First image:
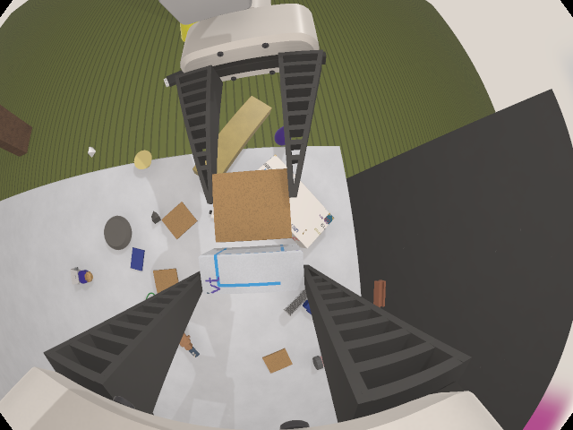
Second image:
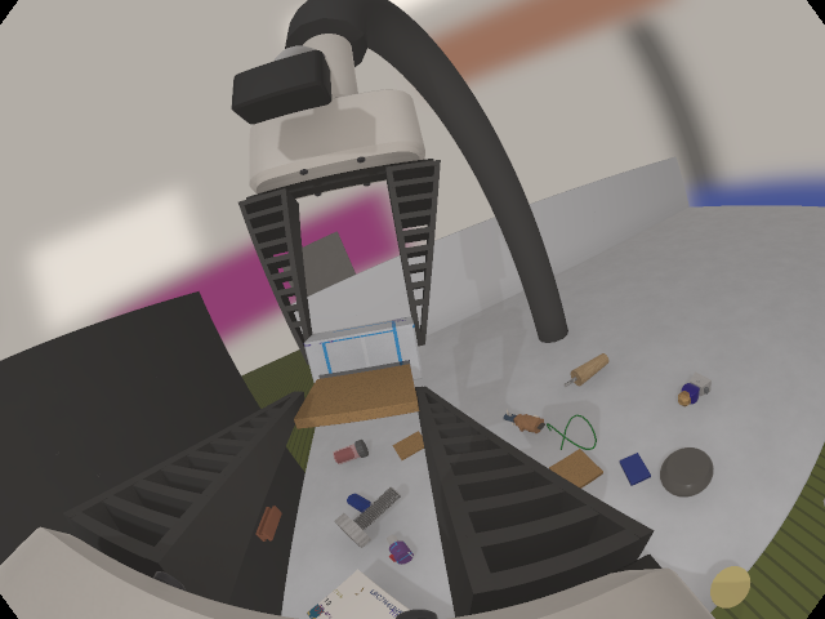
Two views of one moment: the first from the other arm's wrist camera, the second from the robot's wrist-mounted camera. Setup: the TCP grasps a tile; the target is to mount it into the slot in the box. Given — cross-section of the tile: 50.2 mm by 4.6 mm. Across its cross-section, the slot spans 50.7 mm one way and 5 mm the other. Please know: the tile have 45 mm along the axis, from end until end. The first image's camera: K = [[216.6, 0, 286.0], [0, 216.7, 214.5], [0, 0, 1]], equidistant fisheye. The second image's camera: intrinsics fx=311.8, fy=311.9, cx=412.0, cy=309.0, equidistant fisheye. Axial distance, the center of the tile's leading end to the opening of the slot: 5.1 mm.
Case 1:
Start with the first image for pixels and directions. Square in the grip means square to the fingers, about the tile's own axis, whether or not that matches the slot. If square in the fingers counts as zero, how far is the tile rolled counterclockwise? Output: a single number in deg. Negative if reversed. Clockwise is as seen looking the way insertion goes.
7

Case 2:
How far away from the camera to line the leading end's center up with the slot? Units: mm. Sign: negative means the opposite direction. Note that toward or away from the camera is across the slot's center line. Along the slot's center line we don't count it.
0

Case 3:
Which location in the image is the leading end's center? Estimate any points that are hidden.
x=253, y=240

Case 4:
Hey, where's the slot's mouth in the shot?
x=254, y=248

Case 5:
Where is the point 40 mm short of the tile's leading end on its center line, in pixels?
x=249, y=179

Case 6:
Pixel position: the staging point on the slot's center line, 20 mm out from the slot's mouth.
x=251, y=217

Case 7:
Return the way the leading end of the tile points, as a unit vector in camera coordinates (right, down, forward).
[0.06, 1.00, -0.01]

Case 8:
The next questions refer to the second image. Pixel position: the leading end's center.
x=363, y=376

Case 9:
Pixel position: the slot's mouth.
x=364, y=372

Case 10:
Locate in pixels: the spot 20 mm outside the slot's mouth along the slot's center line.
x=361, y=386

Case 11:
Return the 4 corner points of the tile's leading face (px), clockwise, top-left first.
x=317, y=379, x=409, y=363, x=411, y=371, x=319, y=386

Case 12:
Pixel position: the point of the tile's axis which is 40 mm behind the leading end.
x=356, y=410

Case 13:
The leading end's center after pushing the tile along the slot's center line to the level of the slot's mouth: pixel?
x=364, y=372

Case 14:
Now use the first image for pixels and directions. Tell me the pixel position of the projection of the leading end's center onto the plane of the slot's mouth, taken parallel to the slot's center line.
x=254, y=248

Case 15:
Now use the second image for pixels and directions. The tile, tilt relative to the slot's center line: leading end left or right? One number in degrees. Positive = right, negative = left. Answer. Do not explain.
0

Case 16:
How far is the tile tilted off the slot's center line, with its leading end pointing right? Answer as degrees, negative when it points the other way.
0
